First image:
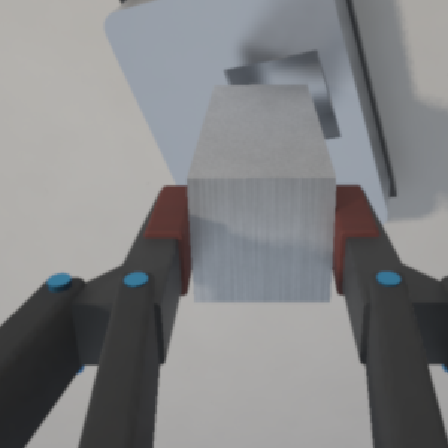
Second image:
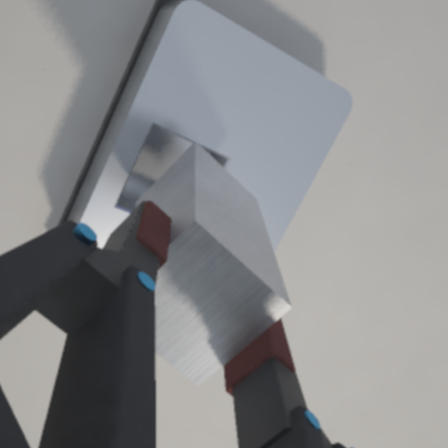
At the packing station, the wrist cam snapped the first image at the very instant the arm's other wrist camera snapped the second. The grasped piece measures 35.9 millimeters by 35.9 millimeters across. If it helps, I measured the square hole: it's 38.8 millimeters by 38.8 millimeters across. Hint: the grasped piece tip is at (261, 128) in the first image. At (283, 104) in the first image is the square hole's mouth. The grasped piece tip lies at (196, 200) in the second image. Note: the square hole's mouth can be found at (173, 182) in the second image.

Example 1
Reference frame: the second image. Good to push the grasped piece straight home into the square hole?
Not yet. Tilt the grasped piece's tail end 18 degrees to the right, pivoting on its tip. Roll it 16 degrees anticlockwise, as seen from its tail end. Move the grasped piece 0.47 cm to the left and 0.27 cm toward the top of the picture. Then guide it straight in.
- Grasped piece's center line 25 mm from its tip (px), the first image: (261, 151)
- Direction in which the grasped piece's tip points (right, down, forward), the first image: [0.01, -0.38, 0.92]
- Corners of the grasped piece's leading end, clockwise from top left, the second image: (195, 140), (256, 199), (197, 255), (136, 201)
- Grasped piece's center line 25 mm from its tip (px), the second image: (196, 222)
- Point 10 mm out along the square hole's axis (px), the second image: (179, 189)
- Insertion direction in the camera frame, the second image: [-0.30, -0.37, 0.88]
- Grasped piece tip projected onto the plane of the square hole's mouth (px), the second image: (183, 187)
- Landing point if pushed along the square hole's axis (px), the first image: (270, 105)
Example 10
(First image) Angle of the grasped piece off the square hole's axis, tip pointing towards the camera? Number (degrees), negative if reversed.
-16
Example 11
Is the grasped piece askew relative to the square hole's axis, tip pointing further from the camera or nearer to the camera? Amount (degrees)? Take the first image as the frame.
16 degrees further
